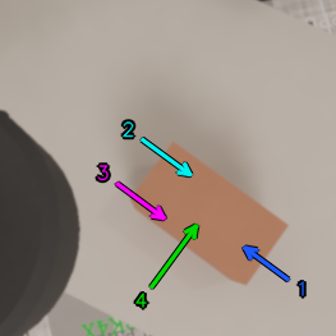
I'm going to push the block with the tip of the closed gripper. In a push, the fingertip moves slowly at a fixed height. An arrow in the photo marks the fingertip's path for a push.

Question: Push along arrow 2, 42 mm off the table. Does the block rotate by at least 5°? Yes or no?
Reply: Yes
